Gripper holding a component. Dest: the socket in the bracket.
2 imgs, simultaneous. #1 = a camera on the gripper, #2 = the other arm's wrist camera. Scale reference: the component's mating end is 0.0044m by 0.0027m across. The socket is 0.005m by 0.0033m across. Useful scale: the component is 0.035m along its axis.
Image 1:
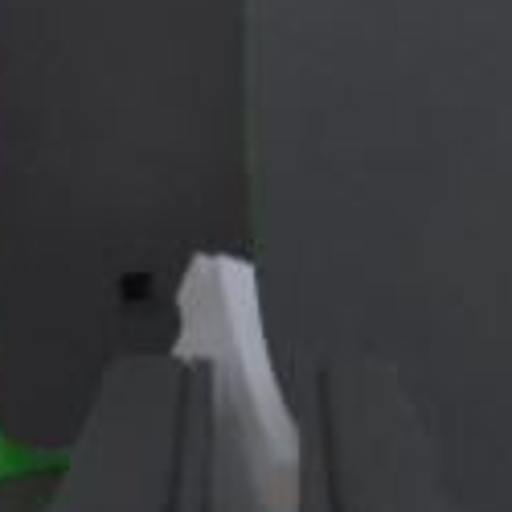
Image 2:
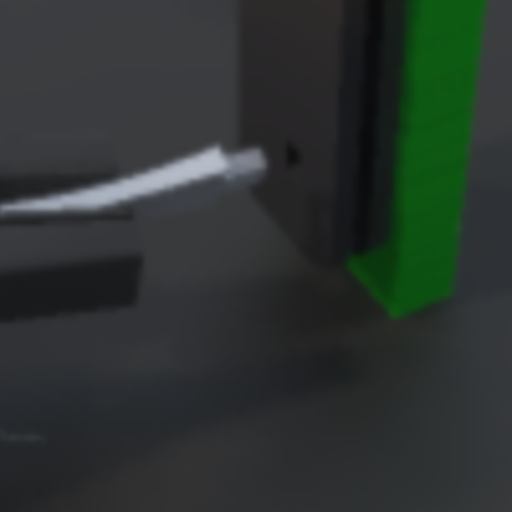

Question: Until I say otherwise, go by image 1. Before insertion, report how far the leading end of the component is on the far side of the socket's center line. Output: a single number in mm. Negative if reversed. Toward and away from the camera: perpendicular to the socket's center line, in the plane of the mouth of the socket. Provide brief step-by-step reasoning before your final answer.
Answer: Image 1: tip at (200, 277), socket at (138, 296)
Image 2: tip at (260, 164), socket at (292, 160)
Let g be the gap along the axis, d the offset away from image 1's camera, and s the offset to the right in image 1
s ≈ 5.6 mm
In image 1 it looks 0.6 mm out along the axis: 0.53 g + 0.85 d - 0.03 s = 0.6
In image 2 it looks 4.1 mm out along the axis: 0.92 g + 0.18 d - 0.36 s = 4.1
Solving: g = 7.4 mm, d = -3.7 mm
Answer: -3.7
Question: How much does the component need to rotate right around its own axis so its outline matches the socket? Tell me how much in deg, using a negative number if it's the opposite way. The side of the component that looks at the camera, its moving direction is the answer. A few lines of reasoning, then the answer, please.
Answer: Across its tip, its midline runs from (186, 273) to (215, 282)
Matched to the socket, that would run from (185, 279) to (216, 276)
So it's rolled about 25° right
Answer: -25
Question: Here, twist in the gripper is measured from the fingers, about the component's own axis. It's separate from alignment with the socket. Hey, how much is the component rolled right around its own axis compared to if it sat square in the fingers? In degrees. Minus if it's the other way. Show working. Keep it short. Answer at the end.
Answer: Across its tip, its midline runs from (186, 273) to (215, 282)
Square in the fingers, that would run from (185, 278) to (216, 276)
So it's rolled about 23° right
Answer: 23
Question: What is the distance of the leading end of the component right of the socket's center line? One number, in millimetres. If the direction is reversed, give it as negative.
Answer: 5.6
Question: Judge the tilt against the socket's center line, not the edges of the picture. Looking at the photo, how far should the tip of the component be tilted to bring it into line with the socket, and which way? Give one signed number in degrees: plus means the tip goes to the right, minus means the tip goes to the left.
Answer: -5°
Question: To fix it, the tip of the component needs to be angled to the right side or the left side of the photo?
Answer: It needs to be angled to the left side.
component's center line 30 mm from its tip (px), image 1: (256, 487)
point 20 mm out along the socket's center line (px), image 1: (188, 420)
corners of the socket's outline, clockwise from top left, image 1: (119, 275), (155, 269), (158, 317), (122, 323)
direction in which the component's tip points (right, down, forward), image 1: [-0.16, -0.39, 0.91]
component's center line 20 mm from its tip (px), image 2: (113, 205)
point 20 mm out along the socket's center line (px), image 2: (159, 209)
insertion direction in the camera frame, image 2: [0.84, -0.37, 0.39]
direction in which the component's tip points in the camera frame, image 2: [0.89, -0.30, 0.34]
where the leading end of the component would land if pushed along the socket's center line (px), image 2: (309, 146)
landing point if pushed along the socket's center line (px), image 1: (181, 237)
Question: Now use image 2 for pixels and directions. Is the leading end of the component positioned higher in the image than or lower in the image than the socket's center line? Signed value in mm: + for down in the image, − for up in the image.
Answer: -0.9
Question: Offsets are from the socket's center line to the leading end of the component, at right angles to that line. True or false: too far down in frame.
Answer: False
